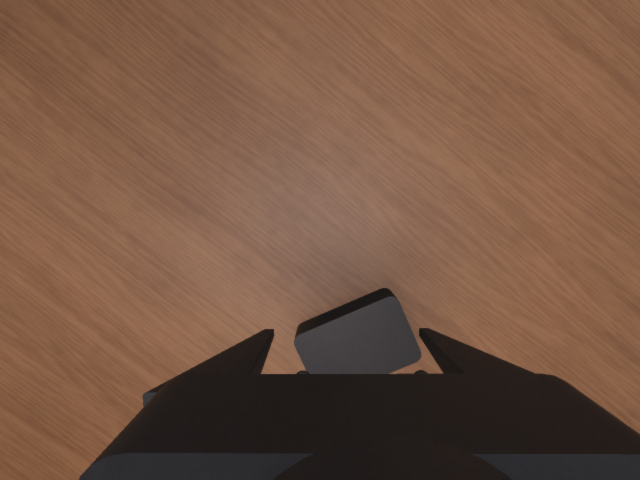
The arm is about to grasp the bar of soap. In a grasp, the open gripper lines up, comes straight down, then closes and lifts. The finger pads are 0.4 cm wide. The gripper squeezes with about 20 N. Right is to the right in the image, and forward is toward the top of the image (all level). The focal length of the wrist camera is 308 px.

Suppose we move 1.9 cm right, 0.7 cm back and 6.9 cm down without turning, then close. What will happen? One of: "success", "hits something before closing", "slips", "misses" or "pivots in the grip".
slips

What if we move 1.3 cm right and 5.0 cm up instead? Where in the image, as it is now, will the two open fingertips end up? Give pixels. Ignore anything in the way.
[288, 388] and [500, 388]

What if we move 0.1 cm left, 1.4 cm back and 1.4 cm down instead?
[277, 346] and [408, 345]

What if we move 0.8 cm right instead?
[288, 332] and [433, 331]

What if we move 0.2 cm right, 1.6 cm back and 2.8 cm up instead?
[268, 394] and [441, 394]

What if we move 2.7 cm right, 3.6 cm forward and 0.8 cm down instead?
[326, 260] and [468, 259]

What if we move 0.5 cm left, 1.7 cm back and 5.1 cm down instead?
[280, 327] and [388, 326]

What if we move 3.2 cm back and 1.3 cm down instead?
[278, 377] and [410, 377]

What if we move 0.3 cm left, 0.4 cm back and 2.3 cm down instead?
[275, 324] and [401, 323]
